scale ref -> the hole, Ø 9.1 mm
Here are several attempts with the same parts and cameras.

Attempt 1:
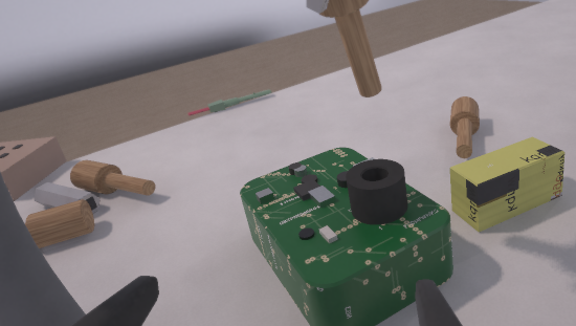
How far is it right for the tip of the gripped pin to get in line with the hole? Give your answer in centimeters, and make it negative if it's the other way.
-0.21
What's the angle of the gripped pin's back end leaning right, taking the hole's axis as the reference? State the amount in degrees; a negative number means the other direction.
-8
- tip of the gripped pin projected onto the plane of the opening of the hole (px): (379, 161)

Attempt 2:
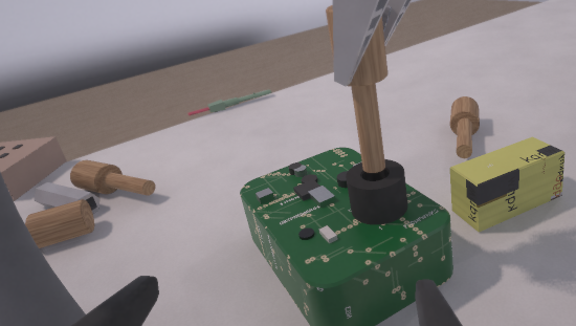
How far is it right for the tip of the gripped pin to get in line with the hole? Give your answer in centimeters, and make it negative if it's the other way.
0.00
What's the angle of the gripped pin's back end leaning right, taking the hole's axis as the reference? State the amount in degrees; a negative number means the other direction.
0
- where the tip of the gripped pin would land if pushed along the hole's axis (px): (375, 173)

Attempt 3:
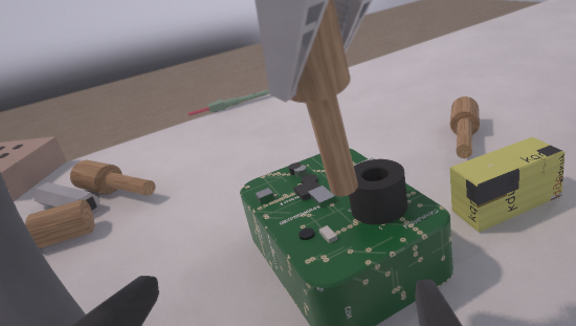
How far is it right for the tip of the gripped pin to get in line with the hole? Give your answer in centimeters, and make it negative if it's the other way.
+0.99
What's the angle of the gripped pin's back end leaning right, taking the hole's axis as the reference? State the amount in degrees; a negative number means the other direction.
-4
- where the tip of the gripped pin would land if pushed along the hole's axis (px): (350, 222)

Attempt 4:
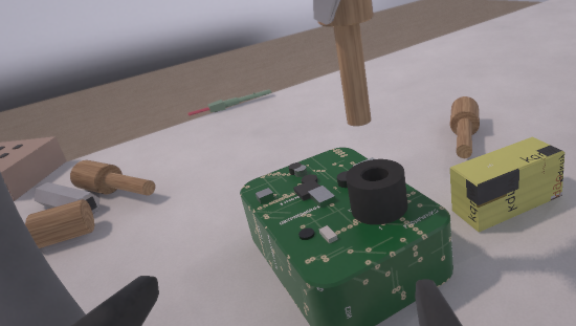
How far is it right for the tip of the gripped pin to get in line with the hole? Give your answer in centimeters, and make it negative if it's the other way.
+0.28
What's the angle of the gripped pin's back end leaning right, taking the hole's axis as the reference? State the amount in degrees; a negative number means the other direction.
0
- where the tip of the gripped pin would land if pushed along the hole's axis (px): (367, 178)

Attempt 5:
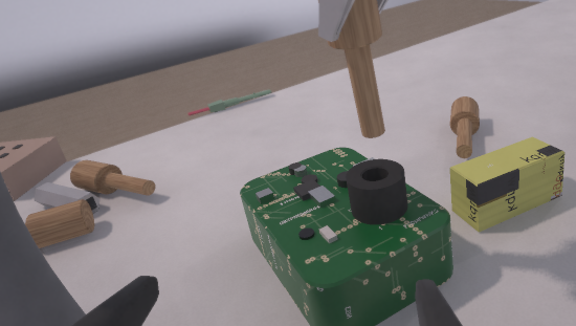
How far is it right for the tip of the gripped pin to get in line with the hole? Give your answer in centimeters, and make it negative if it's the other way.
-0.13
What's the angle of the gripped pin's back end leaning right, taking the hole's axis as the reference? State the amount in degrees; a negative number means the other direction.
-3
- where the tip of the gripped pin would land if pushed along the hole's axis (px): (378, 173)

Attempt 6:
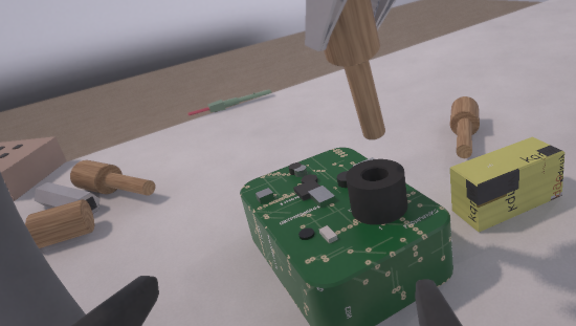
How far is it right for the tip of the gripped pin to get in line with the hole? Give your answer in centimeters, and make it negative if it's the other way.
-0.15
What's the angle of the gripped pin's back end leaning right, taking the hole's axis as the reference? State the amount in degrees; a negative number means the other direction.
-6
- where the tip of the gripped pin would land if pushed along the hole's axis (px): (378, 168)

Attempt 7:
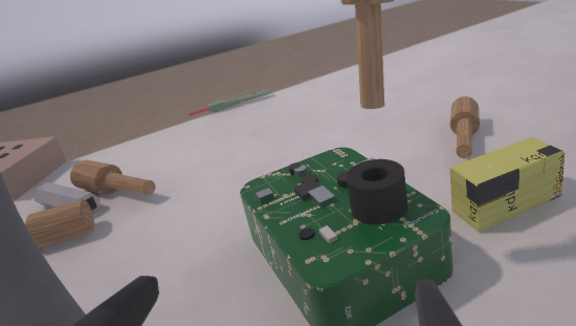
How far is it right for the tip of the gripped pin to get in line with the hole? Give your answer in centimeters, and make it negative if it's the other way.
-0.21
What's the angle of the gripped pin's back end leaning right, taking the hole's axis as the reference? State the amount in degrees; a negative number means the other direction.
+4
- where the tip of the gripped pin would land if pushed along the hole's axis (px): (381, 172)

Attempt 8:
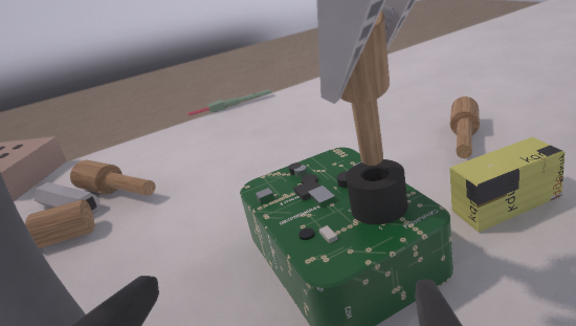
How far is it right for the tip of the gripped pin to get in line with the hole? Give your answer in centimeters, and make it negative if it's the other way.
+0.02
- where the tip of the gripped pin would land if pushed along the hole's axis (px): (374, 172)
